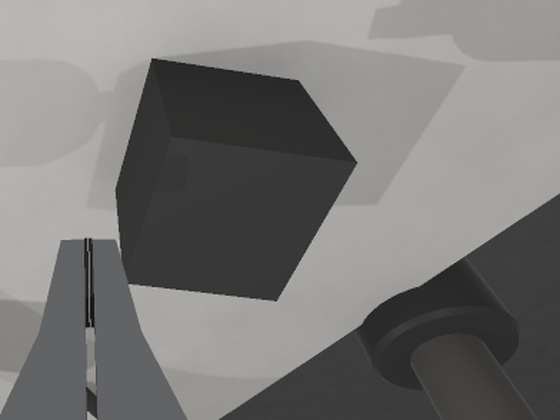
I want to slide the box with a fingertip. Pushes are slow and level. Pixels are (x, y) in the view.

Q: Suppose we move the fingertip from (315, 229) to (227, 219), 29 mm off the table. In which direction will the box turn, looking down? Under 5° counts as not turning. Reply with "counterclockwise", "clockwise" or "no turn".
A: clockwise
